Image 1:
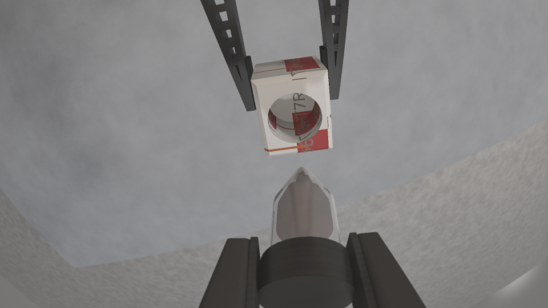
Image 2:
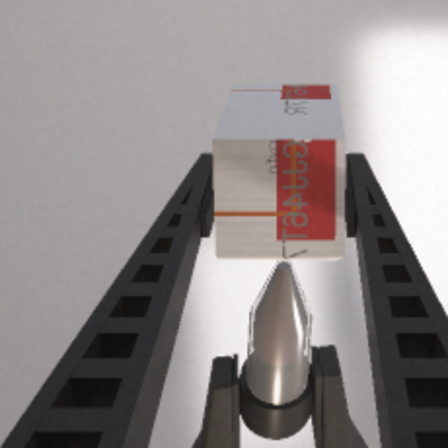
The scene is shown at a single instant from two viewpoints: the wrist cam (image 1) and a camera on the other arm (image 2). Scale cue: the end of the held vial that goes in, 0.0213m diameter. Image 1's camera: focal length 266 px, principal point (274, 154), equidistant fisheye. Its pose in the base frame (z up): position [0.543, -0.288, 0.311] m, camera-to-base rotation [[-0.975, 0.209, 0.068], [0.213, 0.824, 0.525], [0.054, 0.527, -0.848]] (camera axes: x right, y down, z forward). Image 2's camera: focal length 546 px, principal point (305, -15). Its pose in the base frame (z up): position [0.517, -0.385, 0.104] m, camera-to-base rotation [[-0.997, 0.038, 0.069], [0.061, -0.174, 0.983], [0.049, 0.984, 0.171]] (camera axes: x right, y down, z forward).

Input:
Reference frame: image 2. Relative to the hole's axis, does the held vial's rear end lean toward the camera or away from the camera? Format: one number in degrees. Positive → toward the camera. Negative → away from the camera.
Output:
-1
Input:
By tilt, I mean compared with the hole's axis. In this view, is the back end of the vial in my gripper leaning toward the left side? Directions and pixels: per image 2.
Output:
Yes
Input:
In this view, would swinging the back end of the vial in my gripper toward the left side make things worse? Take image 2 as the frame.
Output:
Yes
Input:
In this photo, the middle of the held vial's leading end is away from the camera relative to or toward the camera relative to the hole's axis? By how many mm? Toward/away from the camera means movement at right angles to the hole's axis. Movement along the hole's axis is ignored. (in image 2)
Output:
Away, 13 mm
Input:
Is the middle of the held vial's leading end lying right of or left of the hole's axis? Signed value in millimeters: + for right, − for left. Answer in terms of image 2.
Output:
0
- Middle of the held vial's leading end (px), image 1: (302, 172)
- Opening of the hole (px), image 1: (295, 119)
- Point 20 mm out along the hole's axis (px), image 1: (298, 140)
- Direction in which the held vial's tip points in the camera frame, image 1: [0.06, -0.55, 0.83]
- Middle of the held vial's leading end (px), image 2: (284, 263)
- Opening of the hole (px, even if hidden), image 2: (282, 220)
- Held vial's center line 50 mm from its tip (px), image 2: (276, 391)
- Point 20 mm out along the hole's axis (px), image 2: (283, 280)
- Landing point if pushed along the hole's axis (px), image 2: (283, 197)
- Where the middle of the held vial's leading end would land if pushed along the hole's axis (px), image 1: (297, 143)
